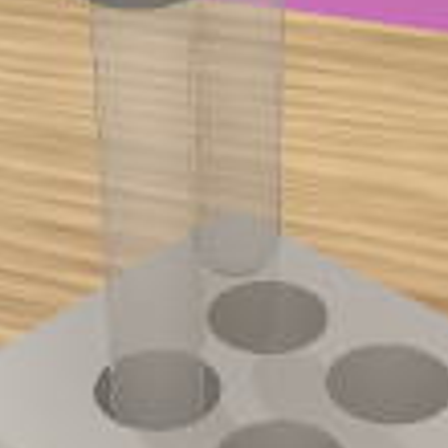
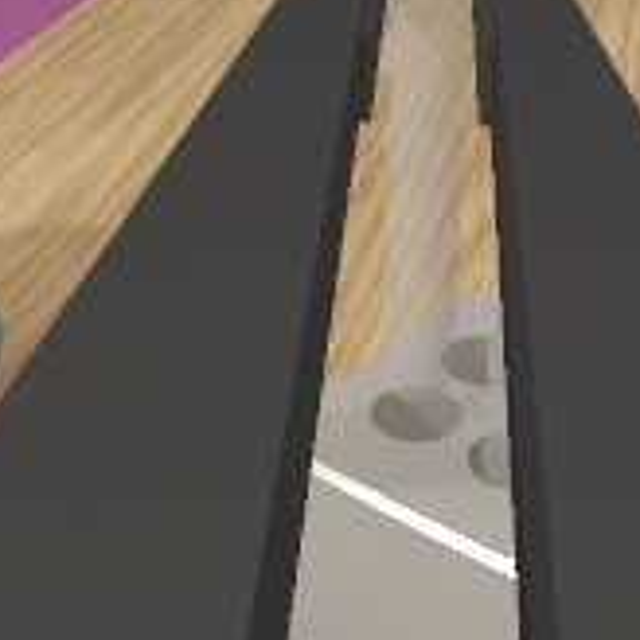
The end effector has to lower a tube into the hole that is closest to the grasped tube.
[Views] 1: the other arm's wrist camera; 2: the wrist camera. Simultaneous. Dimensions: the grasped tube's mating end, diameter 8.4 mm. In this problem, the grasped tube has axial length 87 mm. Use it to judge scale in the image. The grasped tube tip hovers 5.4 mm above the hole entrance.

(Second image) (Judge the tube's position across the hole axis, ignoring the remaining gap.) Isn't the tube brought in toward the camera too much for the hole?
Yes
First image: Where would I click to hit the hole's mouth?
(267, 316)
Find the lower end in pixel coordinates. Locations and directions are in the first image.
(235, 267)
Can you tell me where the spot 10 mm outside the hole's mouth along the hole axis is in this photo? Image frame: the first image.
(268, 231)
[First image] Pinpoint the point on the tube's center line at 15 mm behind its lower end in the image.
(235, 132)
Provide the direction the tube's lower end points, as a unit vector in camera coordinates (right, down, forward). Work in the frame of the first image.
[0.05, 0.79, 0.61]
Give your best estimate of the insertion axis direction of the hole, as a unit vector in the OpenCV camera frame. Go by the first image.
[0.05, 0.79, 0.61]
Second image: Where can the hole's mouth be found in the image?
(416, 413)
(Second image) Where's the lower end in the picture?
(415, 395)
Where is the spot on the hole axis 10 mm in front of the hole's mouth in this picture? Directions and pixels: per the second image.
(418, 351)
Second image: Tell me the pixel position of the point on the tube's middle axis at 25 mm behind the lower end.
(421, 224)
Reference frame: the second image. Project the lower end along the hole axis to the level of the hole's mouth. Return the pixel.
(414, 428)
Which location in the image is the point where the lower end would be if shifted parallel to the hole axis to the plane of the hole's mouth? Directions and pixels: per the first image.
(235, 313)
